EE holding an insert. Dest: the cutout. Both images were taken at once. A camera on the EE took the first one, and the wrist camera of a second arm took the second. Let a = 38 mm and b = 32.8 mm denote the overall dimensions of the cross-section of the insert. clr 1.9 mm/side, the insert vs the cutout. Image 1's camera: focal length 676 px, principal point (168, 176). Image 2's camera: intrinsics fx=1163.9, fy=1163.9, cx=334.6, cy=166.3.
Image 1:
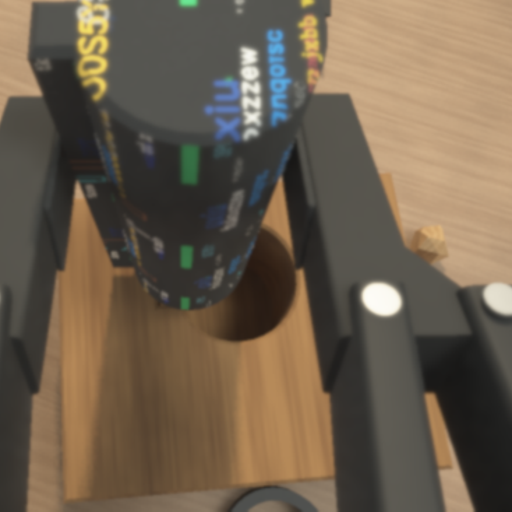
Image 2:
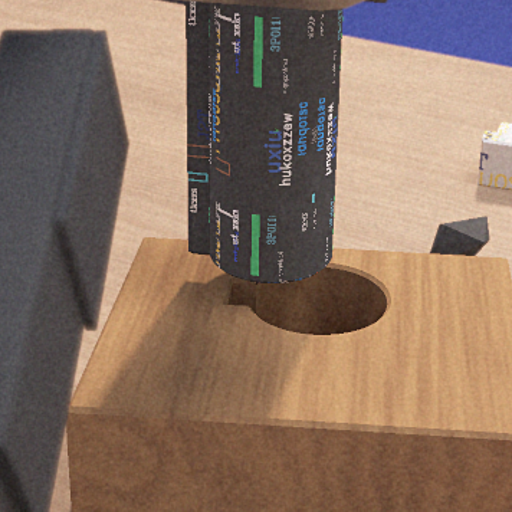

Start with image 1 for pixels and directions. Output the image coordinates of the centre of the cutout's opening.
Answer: (235, 278)

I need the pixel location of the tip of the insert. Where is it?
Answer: (188, 254)

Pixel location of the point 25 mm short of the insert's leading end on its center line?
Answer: (189, 229)

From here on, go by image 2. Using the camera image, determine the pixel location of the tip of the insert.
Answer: (271, 255)

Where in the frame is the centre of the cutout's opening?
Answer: (318, 296)

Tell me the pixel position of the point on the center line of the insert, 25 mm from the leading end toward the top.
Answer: (272, 170)

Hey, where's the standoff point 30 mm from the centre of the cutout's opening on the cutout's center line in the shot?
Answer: (322, 193)

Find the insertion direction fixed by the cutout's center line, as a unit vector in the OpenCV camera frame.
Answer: [-0.04, 0.92, 0.40]

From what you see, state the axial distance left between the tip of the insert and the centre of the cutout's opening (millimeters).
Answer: 7.7

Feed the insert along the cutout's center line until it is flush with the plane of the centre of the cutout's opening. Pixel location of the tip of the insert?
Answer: (270, 281)

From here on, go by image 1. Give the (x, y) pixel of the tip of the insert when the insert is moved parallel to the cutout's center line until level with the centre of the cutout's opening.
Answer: (188, 260)

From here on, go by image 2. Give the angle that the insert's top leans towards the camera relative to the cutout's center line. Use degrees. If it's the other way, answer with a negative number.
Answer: 0

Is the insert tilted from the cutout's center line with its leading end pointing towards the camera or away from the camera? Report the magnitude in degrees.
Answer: 0°

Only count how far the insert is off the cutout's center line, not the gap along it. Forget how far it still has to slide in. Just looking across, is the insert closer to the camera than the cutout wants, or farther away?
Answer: farther away

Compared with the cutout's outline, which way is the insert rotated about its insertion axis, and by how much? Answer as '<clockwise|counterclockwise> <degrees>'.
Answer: clockwise 5

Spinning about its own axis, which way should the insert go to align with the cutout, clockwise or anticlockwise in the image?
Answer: It should go anticlockwise.

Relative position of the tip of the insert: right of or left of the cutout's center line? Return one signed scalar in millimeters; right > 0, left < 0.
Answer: -12.9

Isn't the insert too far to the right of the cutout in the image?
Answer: No

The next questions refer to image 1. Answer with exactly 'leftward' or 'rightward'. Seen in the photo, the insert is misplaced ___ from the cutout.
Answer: leftward
